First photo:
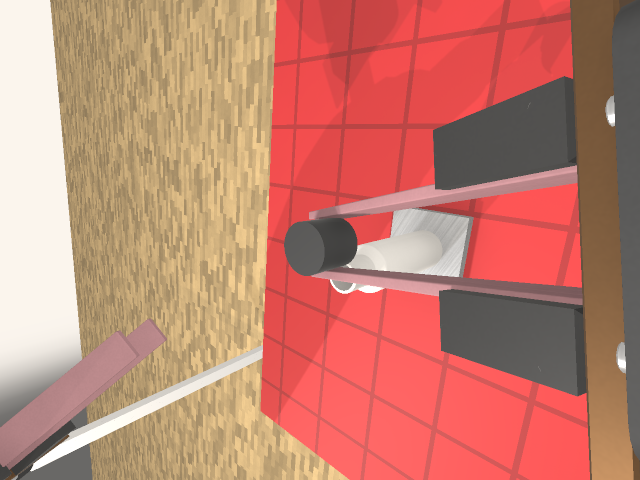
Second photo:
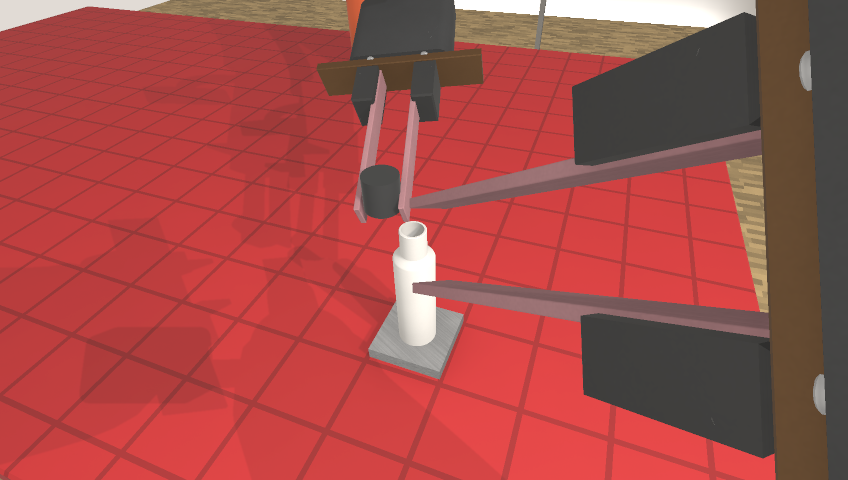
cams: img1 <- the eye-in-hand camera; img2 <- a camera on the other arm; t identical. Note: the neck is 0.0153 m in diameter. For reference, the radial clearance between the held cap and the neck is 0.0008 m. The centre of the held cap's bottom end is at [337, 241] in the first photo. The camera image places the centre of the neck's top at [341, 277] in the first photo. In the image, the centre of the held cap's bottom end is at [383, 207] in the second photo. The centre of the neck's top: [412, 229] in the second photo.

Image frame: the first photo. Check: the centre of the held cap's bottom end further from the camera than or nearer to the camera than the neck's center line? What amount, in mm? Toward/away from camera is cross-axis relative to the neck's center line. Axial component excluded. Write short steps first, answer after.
The first photo: leading end at [337, 241], neck at [341, 277]
The second photo: leading end at [383, 207], neck at [412, 229]
Let g be the gap along the axis, d the offset away from the first photo's camera, and s the offset downward in the first photo
s ≈ -15.0 mm
In the first photo it looks -3.0 mm out along the axis: 0.63 g + 0.77 d + 0.06 s = -3.0
In the second photo it looks 12.5 mm out along the axis: 0.78 g - 0.63 d + 0.03 s = 12.5
Solving: g = 8.7 mm, d = -9.8 mm
=> nearer, 9.8 mm
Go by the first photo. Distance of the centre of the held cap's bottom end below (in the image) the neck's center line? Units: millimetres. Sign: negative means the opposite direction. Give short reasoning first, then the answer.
Leading end at [337, 241], neck at [341, 277]
Gap along the axis ≈ 8.6 mm
Pushed straight on, it lands at [349, 239]
Its miss has a component of 34.3 px toward the top of the picture
Scale that way ≈ 2.28 px/mm
Offset = 34.3 / 2.28 = 15.0 mm
=> -15.0
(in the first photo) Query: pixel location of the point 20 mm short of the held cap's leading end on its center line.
[304, 248]
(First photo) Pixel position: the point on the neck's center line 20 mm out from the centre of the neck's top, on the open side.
[312, 287]
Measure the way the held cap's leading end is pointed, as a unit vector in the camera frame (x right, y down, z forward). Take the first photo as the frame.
[0.65, -0.12, 0.75]
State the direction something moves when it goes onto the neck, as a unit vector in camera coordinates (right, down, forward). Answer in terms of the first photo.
[0.65, -0.12, 0.75]
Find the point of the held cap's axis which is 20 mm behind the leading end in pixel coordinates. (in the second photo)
[379, 176]
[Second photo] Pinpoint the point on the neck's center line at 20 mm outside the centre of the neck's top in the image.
[411, 198]
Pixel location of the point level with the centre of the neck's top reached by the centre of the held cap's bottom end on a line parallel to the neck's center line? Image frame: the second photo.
[384, 220]
